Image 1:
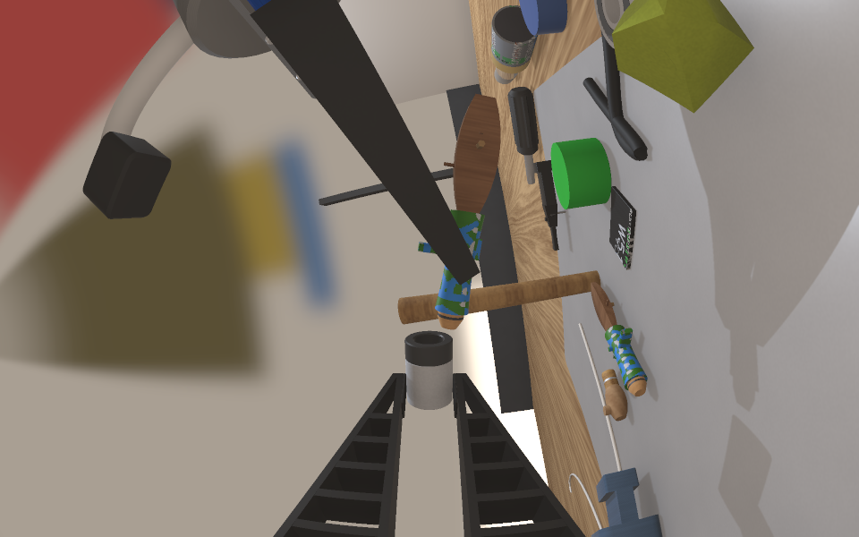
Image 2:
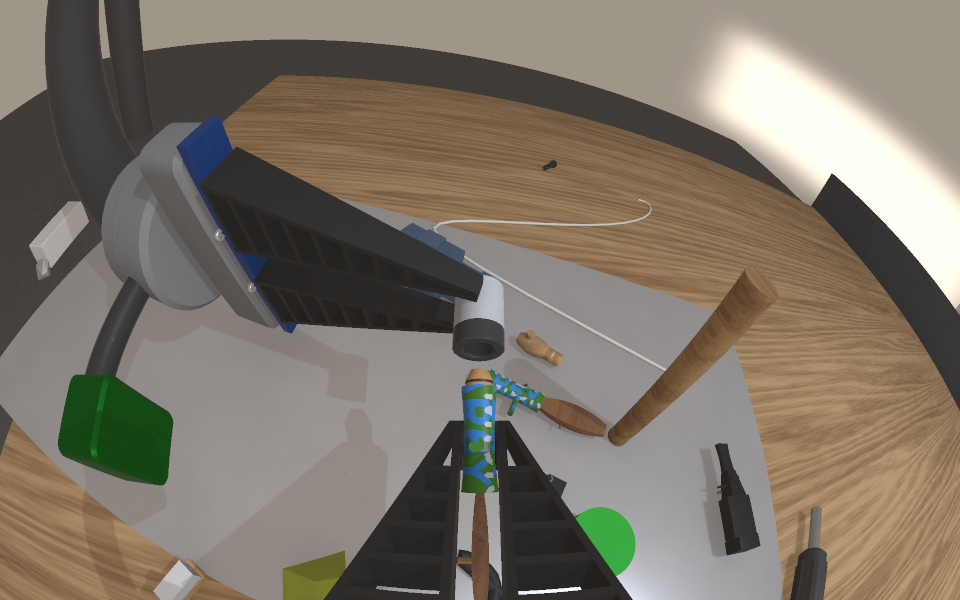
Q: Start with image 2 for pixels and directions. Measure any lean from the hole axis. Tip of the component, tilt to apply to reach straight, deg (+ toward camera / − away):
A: -10°
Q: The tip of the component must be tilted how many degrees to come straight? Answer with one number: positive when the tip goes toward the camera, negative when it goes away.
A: -10°
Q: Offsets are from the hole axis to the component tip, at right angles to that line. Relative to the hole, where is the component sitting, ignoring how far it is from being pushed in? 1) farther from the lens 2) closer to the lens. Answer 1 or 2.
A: 1
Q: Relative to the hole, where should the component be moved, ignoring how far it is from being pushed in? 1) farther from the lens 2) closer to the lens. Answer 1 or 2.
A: 2
